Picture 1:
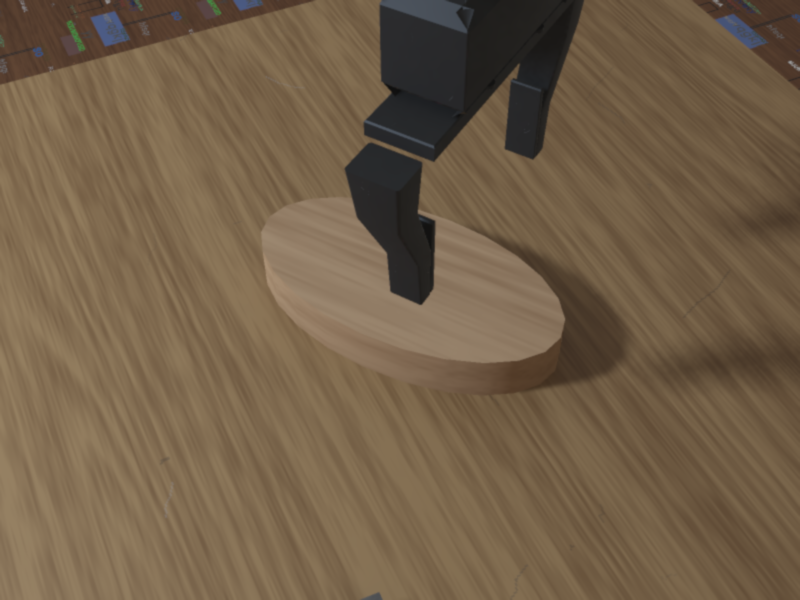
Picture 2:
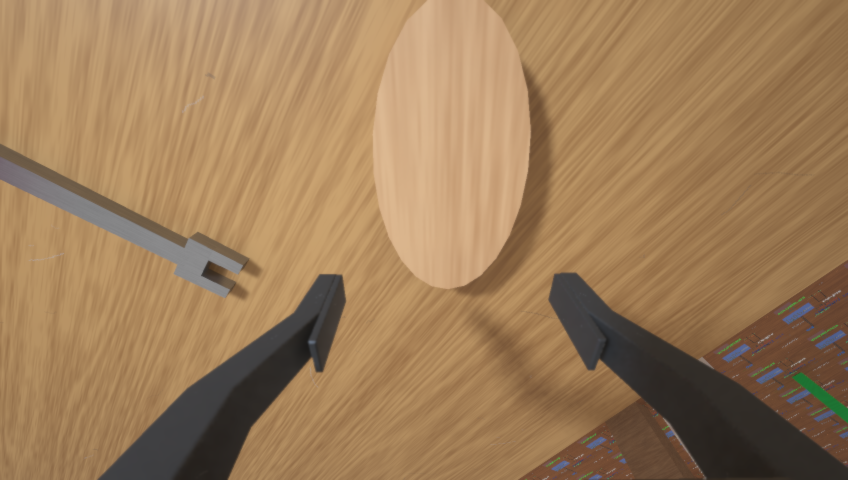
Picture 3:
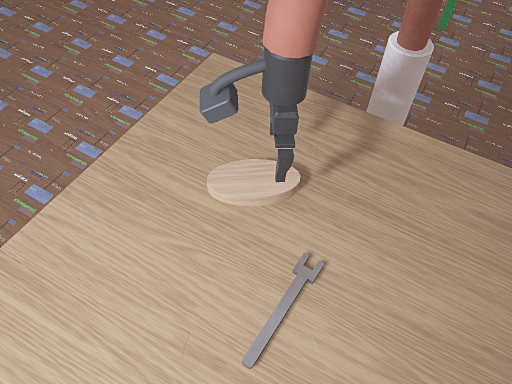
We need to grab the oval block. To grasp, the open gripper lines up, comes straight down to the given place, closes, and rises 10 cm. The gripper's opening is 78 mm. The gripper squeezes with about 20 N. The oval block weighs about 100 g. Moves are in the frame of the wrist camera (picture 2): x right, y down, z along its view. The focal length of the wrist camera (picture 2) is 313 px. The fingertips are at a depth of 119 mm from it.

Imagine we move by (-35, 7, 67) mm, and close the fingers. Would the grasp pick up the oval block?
No
